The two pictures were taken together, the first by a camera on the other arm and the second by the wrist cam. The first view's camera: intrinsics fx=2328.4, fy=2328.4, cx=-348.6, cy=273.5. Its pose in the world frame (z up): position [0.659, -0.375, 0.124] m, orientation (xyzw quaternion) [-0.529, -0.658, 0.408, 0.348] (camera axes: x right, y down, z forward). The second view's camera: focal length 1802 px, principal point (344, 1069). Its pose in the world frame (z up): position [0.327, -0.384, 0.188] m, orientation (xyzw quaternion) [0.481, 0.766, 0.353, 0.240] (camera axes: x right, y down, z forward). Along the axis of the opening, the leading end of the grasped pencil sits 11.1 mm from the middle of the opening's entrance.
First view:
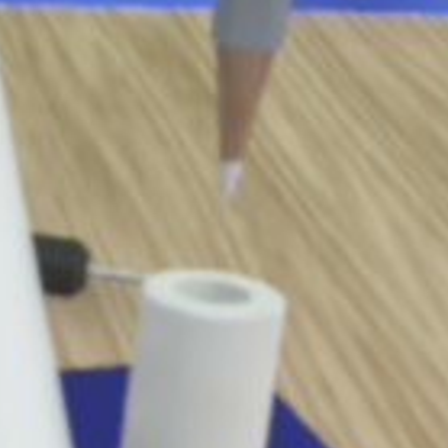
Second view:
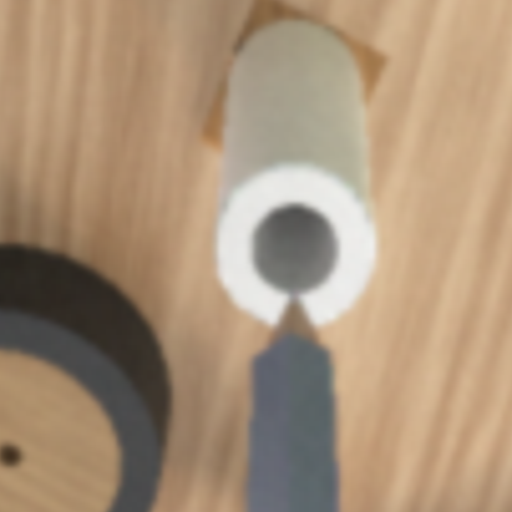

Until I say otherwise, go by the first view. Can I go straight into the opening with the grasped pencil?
Yes. It's lined up and straight, so guide it straight in.
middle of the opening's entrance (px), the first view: (213, 291)
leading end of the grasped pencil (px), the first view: (225, 199)
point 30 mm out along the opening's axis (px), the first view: (247, 35)
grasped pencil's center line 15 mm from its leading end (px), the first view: (242, 69)
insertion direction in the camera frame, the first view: [-0.05, 0.94, 0.33]
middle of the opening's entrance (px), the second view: (294, 250)
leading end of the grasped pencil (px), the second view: (294, 294)
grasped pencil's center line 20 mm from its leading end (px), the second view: (294, 385)
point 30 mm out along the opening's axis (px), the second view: (294, 380)
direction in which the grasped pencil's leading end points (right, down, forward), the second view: [-0.02, -0.70, 0.71]
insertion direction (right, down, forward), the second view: [-0.02, -0.70, 0.71]
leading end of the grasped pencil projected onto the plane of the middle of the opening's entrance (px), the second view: (294, 250)
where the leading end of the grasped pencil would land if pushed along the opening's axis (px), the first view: (213, 291)
